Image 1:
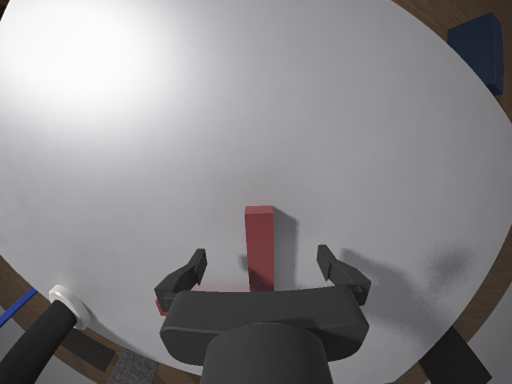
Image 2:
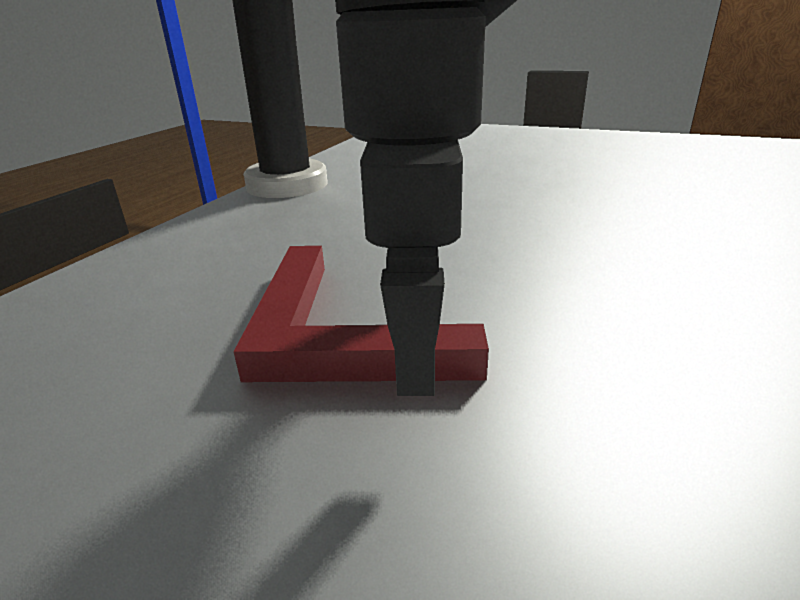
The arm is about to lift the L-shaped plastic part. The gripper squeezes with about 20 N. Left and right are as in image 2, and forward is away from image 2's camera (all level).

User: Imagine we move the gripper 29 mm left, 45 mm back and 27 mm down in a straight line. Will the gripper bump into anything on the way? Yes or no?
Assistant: Yes
